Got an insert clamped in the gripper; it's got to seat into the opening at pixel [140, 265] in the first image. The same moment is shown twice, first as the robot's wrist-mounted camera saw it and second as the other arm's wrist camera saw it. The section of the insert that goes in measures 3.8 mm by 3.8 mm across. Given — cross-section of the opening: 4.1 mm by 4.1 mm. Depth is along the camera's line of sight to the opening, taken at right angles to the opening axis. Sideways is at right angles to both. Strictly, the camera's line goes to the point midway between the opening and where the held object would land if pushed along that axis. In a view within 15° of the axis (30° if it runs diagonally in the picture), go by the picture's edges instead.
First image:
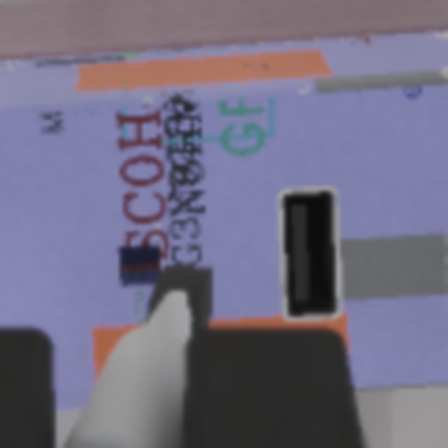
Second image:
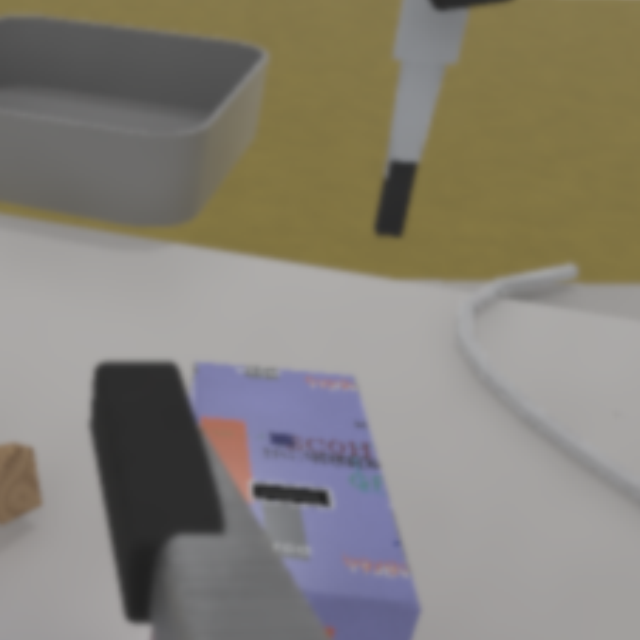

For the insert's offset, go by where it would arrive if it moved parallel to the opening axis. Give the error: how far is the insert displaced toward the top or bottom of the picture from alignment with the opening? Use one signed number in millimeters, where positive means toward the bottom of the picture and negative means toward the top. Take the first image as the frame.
-9 mm

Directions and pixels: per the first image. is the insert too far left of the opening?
no

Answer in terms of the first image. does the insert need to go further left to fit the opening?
yes

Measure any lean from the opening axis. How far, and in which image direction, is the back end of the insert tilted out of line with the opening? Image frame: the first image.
7.3° to the left
